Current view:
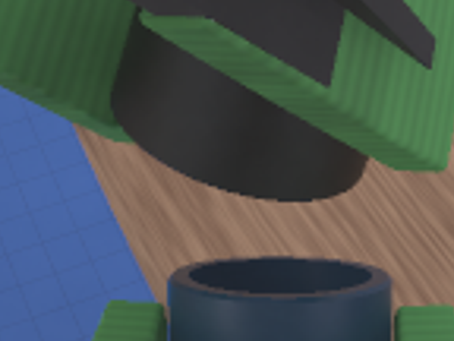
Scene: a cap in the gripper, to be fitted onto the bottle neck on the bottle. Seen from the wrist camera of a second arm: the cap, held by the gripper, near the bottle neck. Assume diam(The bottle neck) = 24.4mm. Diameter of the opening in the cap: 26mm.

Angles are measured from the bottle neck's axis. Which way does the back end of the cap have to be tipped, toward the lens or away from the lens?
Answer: Away from the lens

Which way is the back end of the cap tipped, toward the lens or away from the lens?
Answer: Toward the lens

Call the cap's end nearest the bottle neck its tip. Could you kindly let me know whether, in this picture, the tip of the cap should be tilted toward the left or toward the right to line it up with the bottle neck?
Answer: The tip should be tilted toward the right.

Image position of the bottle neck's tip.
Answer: (280, 275)

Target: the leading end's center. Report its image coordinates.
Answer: (237, 130)

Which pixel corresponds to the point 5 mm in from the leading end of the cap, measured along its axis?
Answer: (250, 91)

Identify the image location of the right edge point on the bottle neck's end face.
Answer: (387, 273)

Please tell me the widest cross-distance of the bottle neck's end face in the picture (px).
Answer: 215

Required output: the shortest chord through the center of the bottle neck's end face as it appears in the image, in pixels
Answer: 41

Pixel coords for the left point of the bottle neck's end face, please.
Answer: (172, 273)

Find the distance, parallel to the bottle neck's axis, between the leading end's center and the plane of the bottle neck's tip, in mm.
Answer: 16.2 mm
